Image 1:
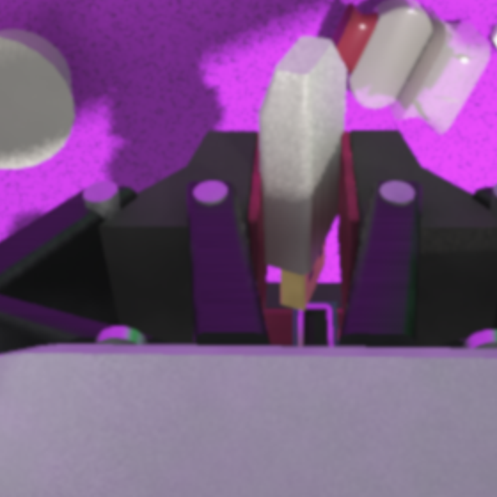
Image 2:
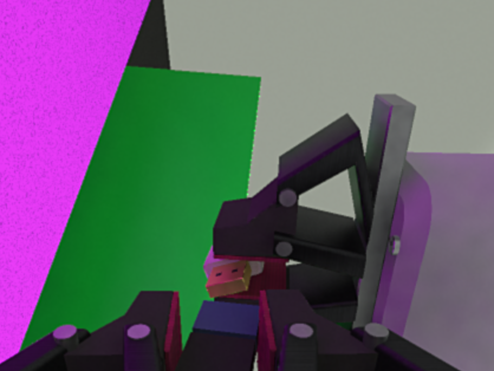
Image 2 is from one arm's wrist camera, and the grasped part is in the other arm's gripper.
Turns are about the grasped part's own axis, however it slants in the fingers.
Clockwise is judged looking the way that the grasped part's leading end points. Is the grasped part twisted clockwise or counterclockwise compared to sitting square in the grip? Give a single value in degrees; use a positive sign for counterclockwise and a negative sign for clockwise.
-20
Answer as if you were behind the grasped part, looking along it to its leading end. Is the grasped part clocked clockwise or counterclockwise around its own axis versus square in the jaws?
Clockwise
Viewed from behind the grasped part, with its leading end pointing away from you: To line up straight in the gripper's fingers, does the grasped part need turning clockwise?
No
